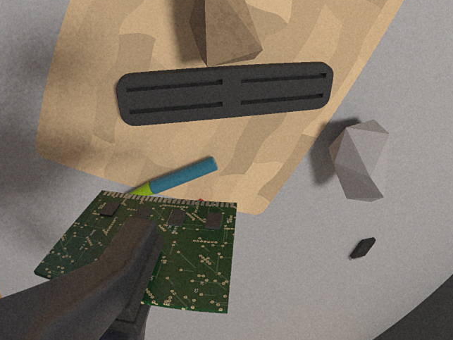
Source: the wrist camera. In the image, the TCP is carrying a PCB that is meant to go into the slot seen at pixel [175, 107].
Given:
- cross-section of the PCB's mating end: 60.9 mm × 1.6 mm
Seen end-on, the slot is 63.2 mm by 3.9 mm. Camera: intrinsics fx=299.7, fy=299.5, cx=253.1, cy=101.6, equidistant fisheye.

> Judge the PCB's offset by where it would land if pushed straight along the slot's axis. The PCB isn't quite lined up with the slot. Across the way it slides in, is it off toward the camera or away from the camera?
toward
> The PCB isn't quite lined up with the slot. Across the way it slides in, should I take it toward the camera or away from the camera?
away
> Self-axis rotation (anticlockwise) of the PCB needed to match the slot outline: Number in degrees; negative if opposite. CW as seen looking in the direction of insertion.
1
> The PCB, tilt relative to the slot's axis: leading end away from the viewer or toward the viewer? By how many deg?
Away, 14 deg
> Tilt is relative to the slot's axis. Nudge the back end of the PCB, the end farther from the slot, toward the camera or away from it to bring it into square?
Away from it
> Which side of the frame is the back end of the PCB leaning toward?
Left
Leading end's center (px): [165, 199]
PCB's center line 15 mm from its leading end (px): [155, 218]
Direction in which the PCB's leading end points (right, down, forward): [0.00, -0.23, 0.97]
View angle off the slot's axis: 29 deg
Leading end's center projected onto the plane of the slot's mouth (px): [163, 105]
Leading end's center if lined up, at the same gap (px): [184, 201]
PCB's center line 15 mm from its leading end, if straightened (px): [167, 226]
